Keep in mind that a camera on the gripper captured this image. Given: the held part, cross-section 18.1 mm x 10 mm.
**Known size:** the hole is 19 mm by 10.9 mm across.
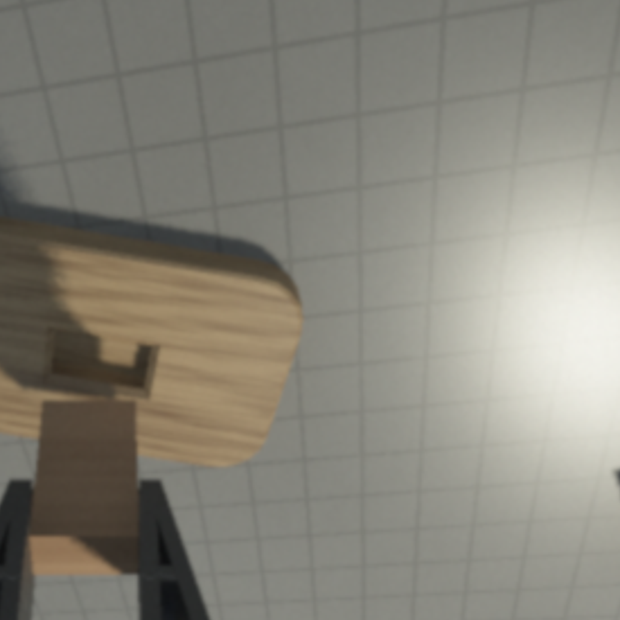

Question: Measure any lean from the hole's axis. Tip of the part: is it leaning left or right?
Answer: Left.

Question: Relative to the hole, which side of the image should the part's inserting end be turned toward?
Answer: Right

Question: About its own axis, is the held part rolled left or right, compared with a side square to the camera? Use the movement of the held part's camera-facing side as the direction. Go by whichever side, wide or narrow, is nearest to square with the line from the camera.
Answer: Left

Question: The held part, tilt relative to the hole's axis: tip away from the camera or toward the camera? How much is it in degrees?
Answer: 1° away

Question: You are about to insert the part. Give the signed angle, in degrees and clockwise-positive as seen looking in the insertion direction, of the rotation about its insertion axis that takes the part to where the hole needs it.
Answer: +7°

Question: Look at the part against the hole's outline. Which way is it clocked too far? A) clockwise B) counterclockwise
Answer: B

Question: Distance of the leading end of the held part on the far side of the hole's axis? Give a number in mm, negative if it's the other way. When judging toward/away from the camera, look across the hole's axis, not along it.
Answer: 8.0

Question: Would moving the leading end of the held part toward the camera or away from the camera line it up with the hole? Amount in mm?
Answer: 8.0 mm toward

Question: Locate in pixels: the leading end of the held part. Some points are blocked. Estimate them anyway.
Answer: [89, 419]

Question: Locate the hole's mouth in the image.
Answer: [99, 364]

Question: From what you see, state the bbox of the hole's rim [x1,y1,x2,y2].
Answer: [49, 333, 151, 393]

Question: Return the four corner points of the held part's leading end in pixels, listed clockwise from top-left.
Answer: [42, 400], [136, 400], [135, 438], [45, 438]

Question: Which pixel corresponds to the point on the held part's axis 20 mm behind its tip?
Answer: [87, 491]

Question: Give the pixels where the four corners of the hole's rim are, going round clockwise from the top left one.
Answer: [54, 333], [151, 349], [143, 393], [49, 378]

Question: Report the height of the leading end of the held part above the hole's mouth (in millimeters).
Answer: 7.7

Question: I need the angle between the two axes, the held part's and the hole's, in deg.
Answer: 5
